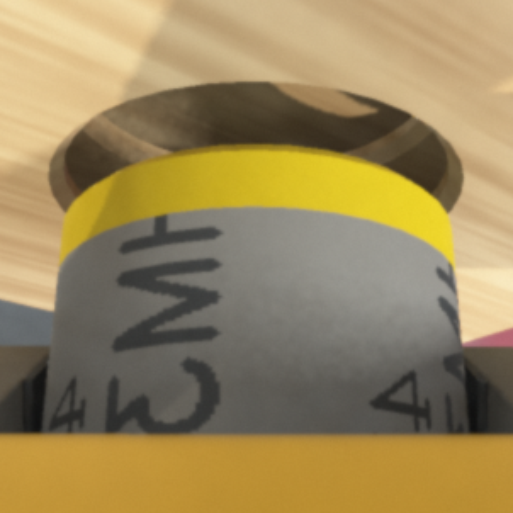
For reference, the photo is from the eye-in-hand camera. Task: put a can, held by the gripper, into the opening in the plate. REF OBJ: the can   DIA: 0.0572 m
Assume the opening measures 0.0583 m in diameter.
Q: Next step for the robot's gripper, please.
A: It's lined up and straight, so push it straight in.
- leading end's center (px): (257, 232)
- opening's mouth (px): (257, 195)
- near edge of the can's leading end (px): (258, 144)
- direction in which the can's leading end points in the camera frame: [0.00, -0.91, 0.41]
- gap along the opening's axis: 6 mm
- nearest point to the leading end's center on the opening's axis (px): (256, 232)
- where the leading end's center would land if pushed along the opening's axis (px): (258, 195)
